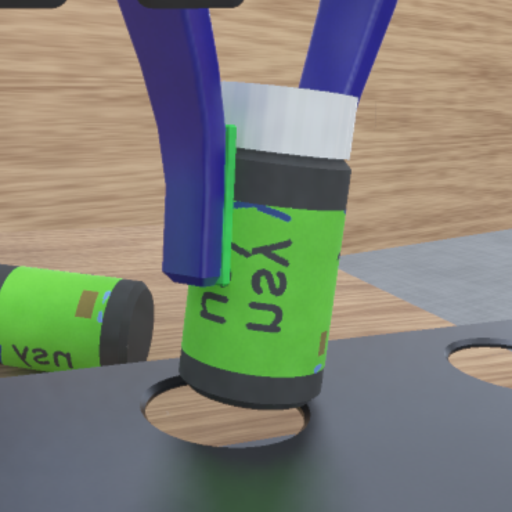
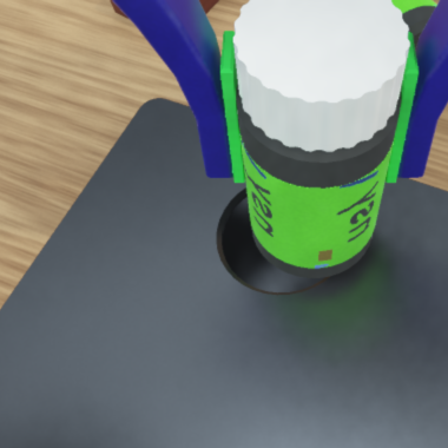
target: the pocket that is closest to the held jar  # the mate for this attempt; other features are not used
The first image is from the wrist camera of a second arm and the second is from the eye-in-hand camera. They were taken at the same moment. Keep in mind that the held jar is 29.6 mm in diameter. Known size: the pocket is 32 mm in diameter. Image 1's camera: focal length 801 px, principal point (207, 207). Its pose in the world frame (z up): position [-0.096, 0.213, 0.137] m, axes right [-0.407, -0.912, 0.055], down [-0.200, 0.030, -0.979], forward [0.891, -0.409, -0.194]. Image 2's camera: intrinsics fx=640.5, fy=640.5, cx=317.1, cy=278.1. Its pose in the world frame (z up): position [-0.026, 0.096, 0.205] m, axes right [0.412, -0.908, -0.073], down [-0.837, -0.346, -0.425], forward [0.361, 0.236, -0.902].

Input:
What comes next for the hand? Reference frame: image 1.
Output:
Tilt the held jar's back end 3° left and 5° towards the camera, pivoting on its bottom. Shift the held jar 4.5 mm left and 5.7 mm towards the camera. Then slide it straight in.
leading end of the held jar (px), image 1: (248, 386)
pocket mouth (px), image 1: (225, 405)
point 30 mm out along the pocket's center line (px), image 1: (234, 261)
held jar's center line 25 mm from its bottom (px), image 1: (263, 268)
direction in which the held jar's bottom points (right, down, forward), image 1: [-0.12, 0.99, 0.11]
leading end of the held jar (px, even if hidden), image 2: (312, 227)
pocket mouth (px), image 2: (284, 232)
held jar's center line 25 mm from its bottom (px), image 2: (315, 167)
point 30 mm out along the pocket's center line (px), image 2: (266, 160)
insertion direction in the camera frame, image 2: [0.07, 0.42, 0.90]
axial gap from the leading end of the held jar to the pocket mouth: 1.9 mm
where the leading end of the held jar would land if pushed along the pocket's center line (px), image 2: (313, 231)
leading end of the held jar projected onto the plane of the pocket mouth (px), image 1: (247, 395)
